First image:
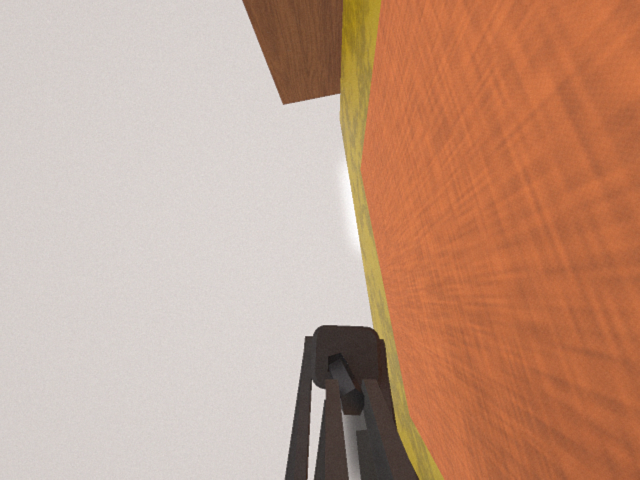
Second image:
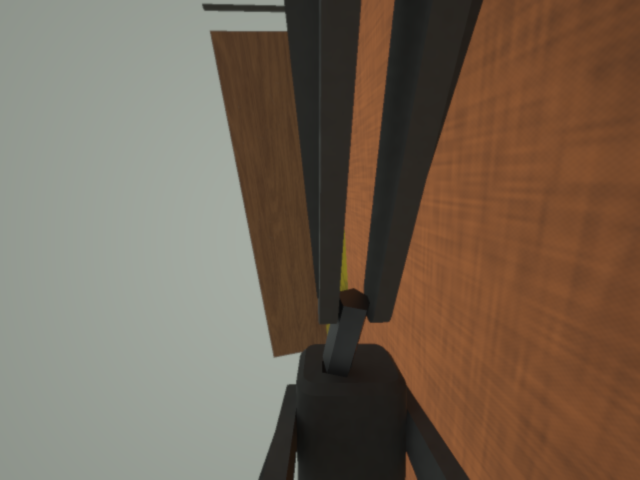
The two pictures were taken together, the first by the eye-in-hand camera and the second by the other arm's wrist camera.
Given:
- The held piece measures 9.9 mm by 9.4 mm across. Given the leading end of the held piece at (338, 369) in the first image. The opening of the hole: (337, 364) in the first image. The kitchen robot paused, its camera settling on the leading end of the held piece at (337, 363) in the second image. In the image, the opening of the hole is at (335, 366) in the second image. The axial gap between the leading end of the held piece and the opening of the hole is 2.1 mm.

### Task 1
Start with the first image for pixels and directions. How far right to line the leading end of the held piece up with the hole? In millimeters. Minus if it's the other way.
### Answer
0

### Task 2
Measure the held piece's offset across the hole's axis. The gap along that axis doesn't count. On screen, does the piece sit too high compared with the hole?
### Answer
No

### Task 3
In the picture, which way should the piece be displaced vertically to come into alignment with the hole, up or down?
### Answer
Up

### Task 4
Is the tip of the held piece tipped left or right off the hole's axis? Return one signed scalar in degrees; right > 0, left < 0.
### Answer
-9

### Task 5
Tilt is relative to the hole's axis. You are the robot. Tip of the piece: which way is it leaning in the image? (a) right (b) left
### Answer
b

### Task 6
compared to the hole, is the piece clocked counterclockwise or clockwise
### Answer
counterclockwise

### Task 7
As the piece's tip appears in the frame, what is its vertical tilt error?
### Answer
Tip tilted up

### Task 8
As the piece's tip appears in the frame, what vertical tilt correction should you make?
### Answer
Tip tilted down

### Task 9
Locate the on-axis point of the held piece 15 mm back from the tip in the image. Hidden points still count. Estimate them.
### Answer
(346, 387)

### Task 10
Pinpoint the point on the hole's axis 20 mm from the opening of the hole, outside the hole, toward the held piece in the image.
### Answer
(339, 366)

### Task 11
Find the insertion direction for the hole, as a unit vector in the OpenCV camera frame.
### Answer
[0.02, 0.42, 0.91]

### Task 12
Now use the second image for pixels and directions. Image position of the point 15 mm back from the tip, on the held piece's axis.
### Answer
(346, 327)

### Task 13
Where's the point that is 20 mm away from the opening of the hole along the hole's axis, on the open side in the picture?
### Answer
(335, 306)

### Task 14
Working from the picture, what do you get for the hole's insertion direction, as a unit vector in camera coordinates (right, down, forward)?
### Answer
[0.01, 1.00, 0.05]

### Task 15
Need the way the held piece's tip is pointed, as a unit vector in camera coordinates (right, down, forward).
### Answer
[-0.16, 0.90, 0.40]

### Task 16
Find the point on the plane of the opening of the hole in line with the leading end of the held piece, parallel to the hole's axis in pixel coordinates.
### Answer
(337, 370)

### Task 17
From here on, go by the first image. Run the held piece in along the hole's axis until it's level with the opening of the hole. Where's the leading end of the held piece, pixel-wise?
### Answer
(338, 369)
